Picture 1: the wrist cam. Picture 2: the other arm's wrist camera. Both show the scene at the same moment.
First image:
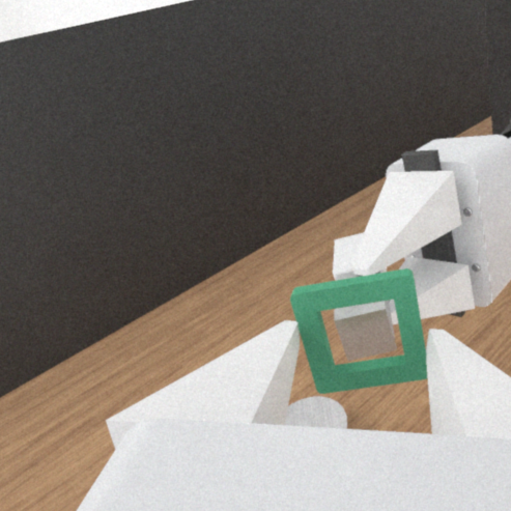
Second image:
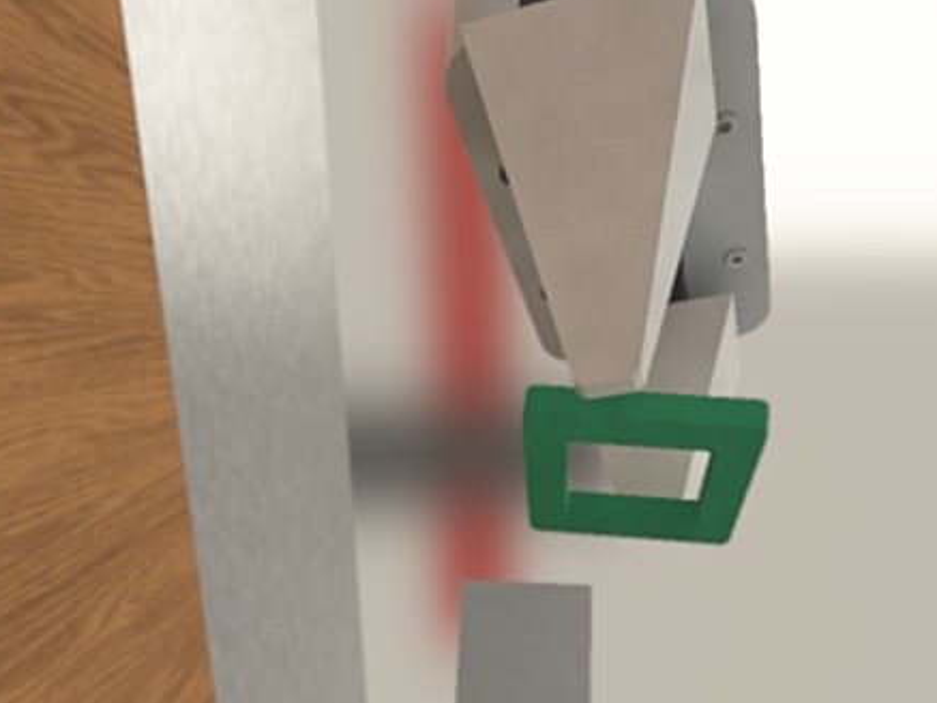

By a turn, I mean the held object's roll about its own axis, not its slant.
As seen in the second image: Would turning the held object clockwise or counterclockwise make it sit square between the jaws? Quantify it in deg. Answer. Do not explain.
counterclockwise, 14 degrees
